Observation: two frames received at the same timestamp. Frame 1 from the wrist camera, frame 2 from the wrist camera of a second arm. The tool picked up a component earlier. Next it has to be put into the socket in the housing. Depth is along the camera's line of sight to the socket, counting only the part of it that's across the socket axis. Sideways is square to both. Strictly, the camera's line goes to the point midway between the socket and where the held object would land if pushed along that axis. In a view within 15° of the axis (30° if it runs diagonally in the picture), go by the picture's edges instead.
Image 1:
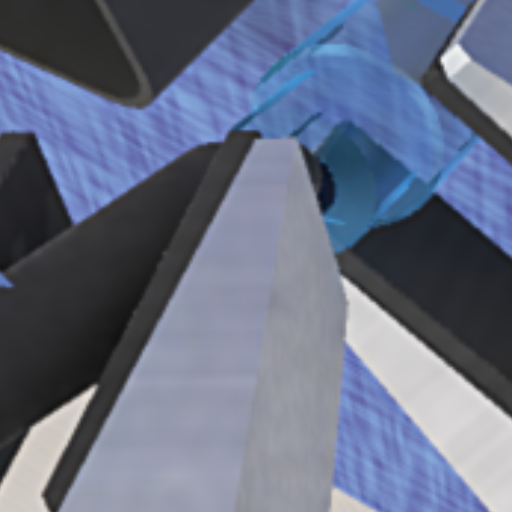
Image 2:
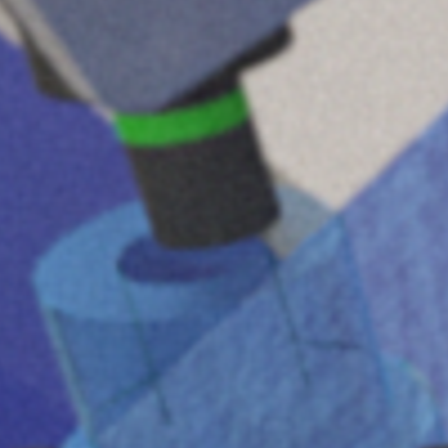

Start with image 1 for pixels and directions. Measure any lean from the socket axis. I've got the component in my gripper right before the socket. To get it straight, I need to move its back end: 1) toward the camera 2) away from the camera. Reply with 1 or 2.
1

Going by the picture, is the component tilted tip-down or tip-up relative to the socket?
tip-down

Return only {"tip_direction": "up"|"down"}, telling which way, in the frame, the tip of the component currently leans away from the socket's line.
{"tip_direction": "down"}

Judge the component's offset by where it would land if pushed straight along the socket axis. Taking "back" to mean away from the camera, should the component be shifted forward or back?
back

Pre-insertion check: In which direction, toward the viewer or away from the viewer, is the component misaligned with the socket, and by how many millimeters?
Toward the viewer, 0.8 mm

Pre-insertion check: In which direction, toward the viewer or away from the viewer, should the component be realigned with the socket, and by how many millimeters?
Away from the viewer, 0.8 mm

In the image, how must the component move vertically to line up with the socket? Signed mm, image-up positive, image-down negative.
-0.9 mm

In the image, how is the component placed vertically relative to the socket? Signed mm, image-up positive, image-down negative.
+0.9 mm

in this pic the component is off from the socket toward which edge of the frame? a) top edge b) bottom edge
a
